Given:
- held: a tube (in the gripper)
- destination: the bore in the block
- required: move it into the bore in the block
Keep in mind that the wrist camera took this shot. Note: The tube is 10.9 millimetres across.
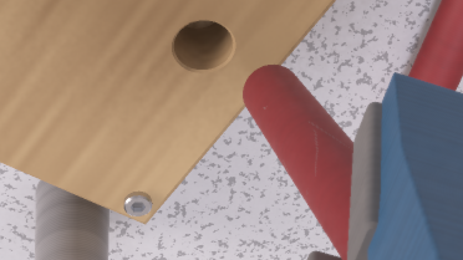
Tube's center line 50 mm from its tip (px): (341, 186)
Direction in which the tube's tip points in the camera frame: [-0.30, -0.28, 0.91]
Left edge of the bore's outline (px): (174, 51)
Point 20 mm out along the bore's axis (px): (213, 108)
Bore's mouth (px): (203, 46)
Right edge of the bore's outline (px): (232, 41)
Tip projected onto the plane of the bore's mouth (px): (263, 57)
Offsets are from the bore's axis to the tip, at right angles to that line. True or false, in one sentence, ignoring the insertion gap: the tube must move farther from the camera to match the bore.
False, it must not move farther from the camera.
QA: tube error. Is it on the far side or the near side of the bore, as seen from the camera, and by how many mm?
Far side, 4.7 mm
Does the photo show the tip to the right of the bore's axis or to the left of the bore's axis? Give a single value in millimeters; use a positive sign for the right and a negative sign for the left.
10.8
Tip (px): (271, 92)
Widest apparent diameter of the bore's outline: 59 px
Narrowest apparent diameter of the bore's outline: 49 px
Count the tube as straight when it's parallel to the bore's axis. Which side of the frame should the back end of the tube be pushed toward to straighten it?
Left
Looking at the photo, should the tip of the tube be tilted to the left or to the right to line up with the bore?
To the right.
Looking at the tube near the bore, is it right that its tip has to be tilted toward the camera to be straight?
Yes
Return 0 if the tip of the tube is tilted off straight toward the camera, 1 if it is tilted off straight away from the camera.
1
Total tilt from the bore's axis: 20 degrees
